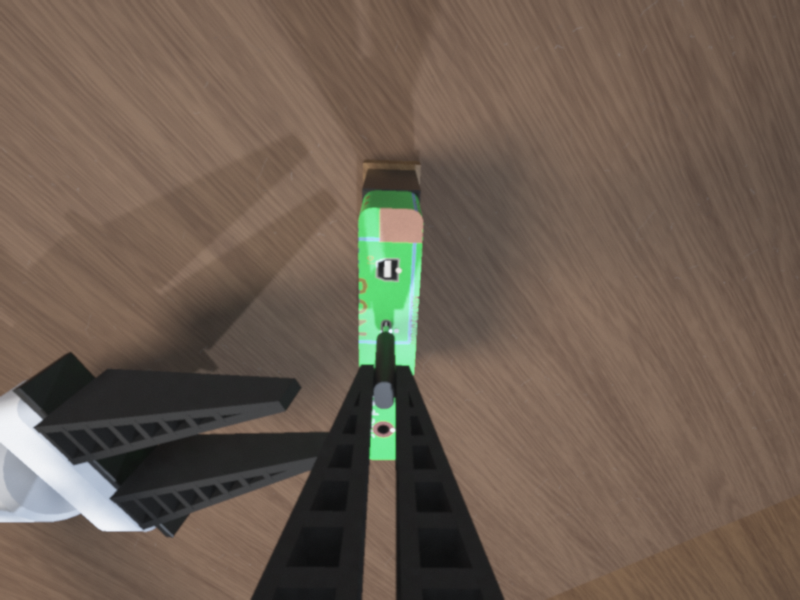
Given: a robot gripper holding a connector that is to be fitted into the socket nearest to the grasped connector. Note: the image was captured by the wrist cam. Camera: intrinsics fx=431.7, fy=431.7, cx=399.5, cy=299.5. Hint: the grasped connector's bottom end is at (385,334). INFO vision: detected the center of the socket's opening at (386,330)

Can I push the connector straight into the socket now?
Yes. It's lined up and straight, so slide it straight in.

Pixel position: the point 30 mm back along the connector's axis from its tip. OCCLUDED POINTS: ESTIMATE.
(384,381)

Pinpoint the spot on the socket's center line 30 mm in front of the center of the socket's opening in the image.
(384,375)

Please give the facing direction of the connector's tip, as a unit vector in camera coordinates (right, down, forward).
[-0.02, -0.45, 0.89]

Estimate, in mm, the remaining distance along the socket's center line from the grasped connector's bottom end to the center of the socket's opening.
3.4 mm

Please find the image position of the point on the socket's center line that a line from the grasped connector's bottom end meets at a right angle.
(385,334)

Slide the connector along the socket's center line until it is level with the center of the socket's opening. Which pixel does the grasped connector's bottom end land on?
(386,330)
